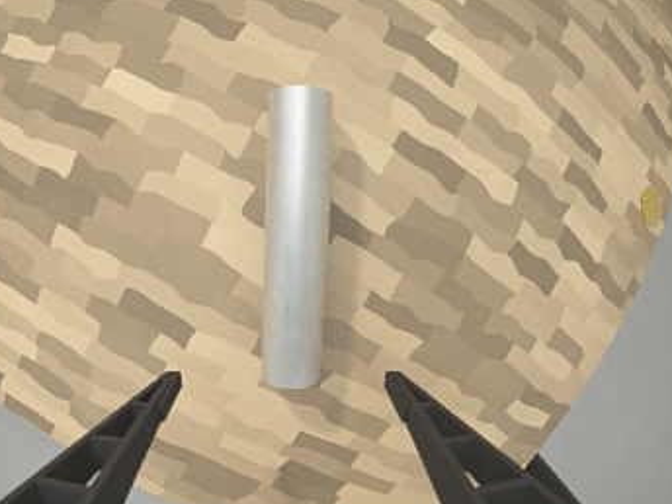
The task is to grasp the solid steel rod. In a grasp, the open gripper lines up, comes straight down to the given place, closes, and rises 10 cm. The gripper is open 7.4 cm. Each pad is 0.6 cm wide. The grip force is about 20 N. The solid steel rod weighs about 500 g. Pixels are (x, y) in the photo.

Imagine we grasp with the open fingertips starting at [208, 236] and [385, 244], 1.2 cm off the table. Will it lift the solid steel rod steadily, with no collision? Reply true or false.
true
